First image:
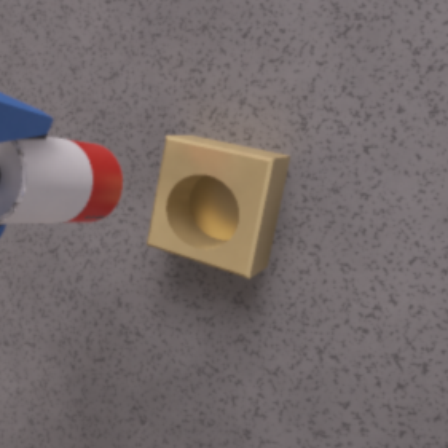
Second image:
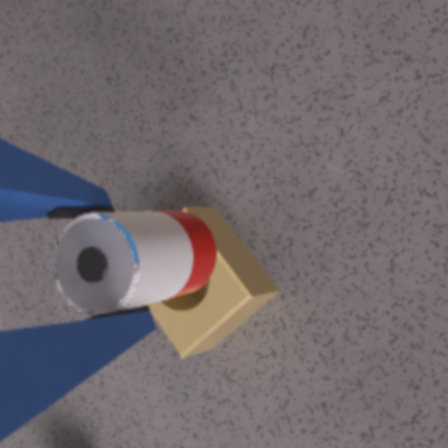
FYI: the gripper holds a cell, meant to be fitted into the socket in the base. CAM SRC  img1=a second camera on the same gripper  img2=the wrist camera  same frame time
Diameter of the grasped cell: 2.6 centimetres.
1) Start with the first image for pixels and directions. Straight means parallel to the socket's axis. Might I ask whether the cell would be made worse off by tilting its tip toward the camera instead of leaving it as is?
Yes

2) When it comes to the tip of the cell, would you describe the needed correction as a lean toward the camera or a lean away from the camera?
Away

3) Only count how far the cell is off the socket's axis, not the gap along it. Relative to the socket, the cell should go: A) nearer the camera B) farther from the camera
A

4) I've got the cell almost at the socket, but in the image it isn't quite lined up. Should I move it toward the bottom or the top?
bottom

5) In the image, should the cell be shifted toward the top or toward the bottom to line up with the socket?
Toward the bottom

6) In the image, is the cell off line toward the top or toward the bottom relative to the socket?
Toward the top

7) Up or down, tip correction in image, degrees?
Up 7°

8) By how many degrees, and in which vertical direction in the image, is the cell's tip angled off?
7° down

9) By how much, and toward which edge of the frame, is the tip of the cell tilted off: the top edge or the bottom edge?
7° toward the bottom edge
